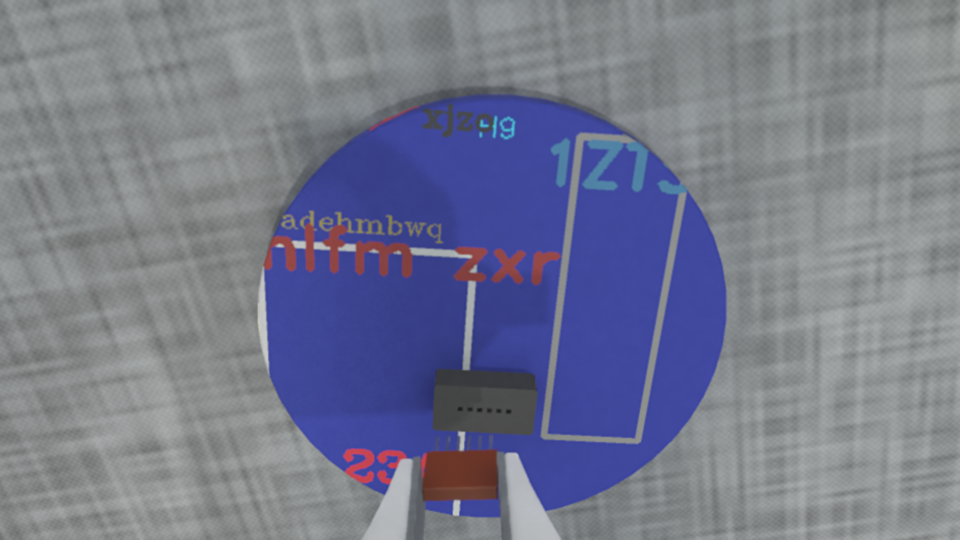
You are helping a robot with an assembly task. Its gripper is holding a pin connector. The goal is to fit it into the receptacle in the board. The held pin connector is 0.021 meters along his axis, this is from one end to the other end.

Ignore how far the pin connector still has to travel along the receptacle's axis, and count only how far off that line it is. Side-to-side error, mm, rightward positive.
-5.1 mm
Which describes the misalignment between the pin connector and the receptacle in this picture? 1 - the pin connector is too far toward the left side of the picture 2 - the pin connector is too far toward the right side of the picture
1
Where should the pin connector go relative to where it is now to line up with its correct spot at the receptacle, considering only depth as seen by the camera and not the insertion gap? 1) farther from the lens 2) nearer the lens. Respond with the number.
1
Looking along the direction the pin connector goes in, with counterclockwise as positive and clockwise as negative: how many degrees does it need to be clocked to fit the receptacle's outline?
-6.8°
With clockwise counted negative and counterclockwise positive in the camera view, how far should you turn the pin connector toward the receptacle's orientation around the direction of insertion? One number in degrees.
-6.8°
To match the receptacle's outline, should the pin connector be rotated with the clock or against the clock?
with
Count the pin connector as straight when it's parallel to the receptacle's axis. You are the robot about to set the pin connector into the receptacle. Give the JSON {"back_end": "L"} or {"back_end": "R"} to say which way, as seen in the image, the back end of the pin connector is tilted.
{"back_end": "L"}
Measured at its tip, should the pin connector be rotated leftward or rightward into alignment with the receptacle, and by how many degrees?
Leftward, 2.1°
